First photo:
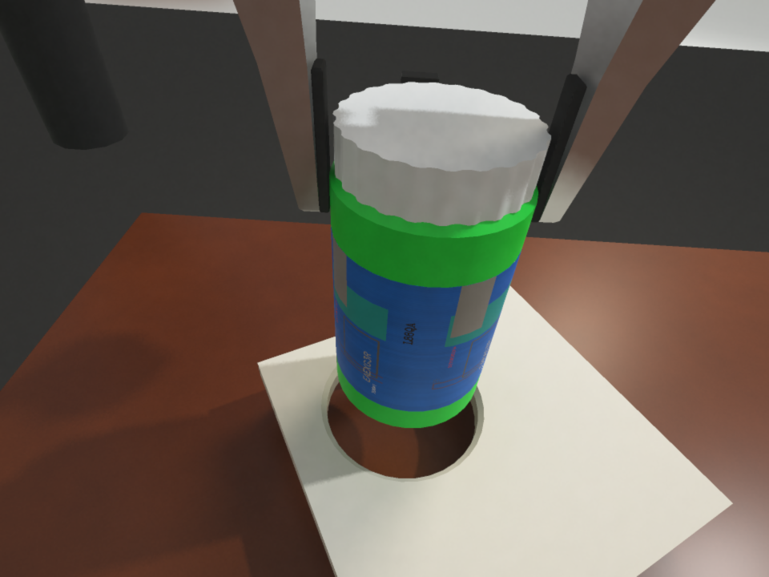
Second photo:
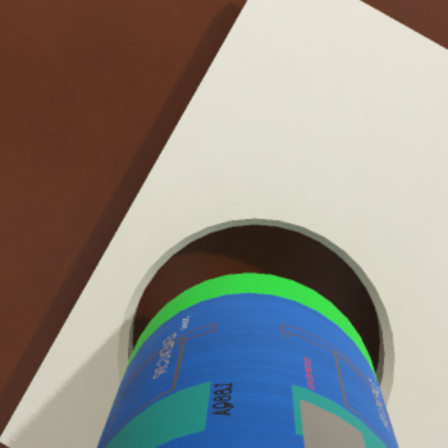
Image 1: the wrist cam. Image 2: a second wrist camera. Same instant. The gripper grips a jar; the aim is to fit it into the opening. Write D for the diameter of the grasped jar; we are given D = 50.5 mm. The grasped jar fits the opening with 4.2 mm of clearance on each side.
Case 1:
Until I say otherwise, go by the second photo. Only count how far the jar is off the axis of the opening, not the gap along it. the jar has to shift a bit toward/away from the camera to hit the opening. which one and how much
away, 1.6 mm
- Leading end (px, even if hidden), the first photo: [407, 367]
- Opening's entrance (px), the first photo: [403, 401]
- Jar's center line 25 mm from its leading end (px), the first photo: [413, 320]
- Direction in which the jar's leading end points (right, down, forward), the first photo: [-0.06, 0.73, 0.68]
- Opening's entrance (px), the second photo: [255, 357]
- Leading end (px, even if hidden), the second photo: [250, 396]
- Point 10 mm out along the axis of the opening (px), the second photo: [255, 381]
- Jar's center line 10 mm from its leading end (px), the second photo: [249, 425]
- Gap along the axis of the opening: 18.7 mm
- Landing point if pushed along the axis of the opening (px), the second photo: [251, 350]
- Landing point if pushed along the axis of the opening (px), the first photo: [402, 397]
